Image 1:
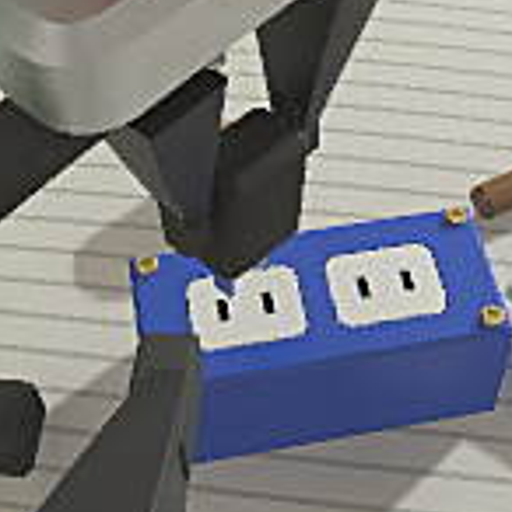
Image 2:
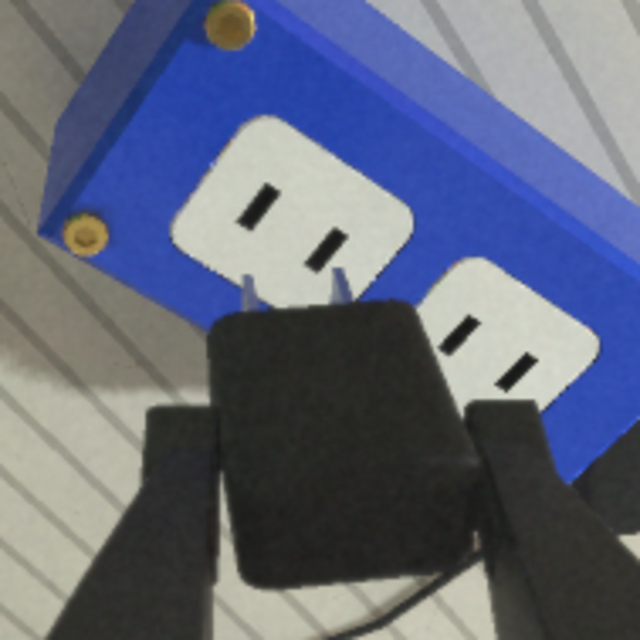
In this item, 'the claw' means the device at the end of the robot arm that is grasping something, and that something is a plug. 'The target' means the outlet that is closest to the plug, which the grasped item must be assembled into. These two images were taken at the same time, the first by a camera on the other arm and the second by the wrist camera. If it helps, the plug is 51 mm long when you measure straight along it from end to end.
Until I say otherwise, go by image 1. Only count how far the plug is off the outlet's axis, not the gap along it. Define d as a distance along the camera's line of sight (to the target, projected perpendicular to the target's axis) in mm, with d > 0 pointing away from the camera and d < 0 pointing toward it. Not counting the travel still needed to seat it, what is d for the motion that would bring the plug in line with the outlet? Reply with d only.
1.8

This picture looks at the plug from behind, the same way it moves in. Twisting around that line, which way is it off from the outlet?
Counterclockwise.

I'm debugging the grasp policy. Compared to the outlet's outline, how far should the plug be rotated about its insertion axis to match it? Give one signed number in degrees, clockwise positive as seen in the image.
37°

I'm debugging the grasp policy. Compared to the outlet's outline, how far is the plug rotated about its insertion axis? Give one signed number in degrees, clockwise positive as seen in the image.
-37°

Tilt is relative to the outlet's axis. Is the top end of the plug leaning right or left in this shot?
Right.

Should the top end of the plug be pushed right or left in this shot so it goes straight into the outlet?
Left.

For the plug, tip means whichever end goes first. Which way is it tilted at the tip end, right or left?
left
